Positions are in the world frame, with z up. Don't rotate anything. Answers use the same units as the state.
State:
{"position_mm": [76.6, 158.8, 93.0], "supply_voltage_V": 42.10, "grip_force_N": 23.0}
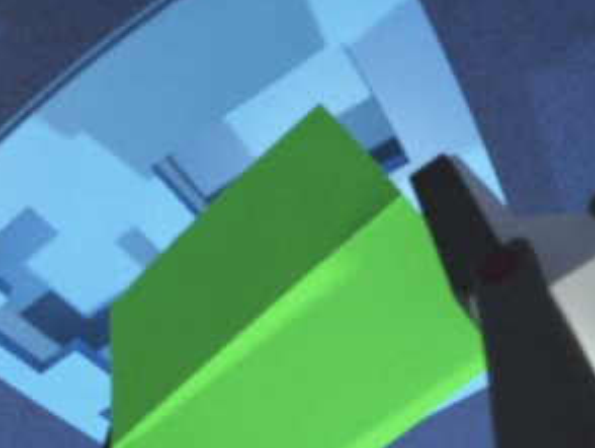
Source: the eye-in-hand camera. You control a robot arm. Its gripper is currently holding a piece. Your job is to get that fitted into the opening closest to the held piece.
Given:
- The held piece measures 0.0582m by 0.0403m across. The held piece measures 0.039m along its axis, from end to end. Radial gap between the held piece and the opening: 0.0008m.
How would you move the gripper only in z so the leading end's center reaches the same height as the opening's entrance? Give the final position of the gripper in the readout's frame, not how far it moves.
[76.6, 158.8, 48.7]
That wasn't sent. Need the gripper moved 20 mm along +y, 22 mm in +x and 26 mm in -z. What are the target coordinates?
[98.6, 178.8, 67.0]
